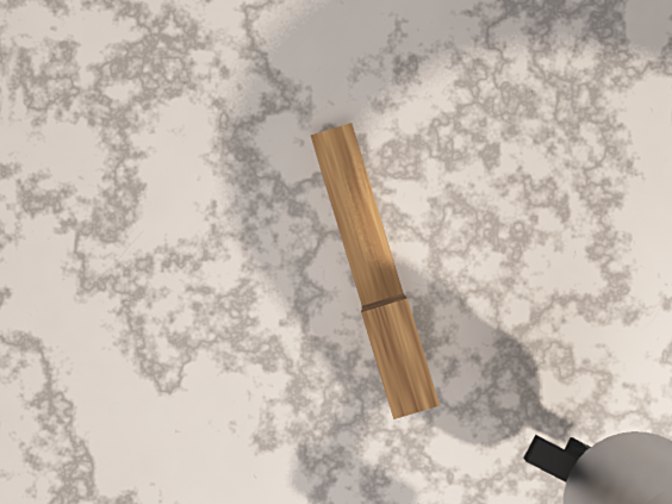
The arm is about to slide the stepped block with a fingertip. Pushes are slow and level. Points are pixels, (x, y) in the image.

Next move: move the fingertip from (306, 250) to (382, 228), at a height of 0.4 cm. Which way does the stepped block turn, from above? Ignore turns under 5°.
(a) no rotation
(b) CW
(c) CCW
b
